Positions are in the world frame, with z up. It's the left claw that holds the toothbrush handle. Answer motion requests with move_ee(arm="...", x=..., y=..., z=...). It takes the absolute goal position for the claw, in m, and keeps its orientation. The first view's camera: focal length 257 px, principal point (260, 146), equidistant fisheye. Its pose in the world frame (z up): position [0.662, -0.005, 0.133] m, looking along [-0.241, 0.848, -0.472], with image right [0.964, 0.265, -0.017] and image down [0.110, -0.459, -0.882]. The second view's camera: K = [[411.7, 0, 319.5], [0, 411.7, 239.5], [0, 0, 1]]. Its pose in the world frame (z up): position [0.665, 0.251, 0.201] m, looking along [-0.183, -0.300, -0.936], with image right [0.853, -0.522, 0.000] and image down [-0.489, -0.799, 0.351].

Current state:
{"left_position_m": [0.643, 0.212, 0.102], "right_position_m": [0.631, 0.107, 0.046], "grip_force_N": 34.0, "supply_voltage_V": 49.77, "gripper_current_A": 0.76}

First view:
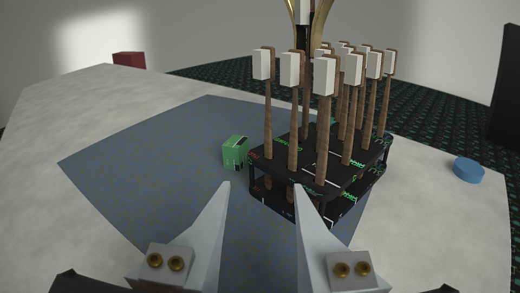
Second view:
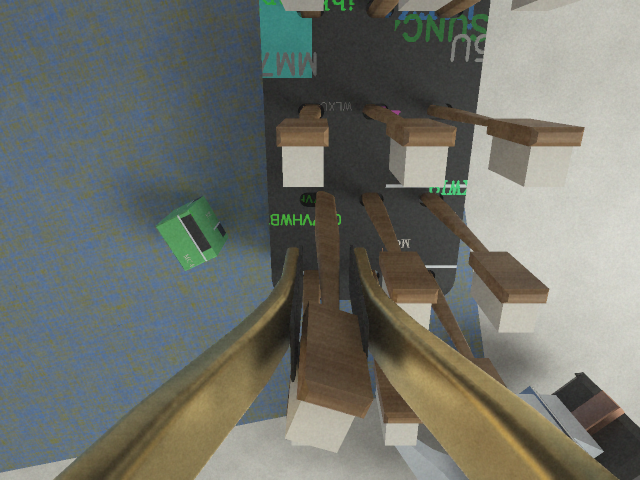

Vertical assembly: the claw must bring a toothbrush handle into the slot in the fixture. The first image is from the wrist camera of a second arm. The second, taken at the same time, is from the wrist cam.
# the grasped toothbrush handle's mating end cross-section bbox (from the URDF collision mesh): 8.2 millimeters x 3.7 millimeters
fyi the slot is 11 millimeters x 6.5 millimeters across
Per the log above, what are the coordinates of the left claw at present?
[0.643, 0.212, 0.102]
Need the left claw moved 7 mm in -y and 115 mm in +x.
move_ee(arm="left", x=0.758, y=0.205, z=0.102)
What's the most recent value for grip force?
34.0 N
